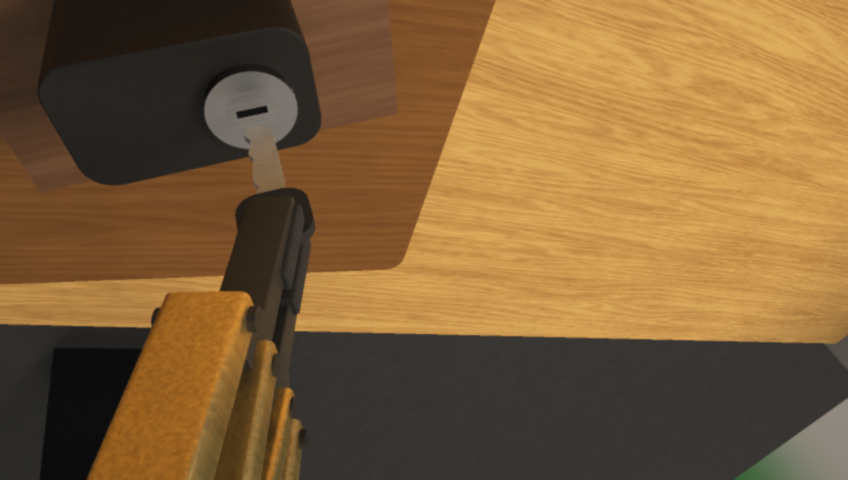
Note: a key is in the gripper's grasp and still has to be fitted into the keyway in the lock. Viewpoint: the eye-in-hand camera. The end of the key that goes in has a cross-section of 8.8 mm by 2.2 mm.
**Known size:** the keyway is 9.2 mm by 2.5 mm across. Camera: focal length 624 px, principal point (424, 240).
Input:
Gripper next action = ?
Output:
It's lined up and straight, so slide it straight in.

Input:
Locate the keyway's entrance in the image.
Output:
(252, 112)

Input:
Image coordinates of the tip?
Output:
(255, 129)

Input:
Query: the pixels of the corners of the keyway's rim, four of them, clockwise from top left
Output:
(235, 111), (266, 105), (268, 112), (237, 118)

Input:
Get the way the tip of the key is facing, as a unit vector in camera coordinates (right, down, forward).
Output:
[-0.30, -0.70, 0.65]

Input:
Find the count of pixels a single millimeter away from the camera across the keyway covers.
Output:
2.9

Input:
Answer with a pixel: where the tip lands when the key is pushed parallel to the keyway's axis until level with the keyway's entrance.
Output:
(252, 112)

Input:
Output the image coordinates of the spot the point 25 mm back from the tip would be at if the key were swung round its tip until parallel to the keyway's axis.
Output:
(267, 184)
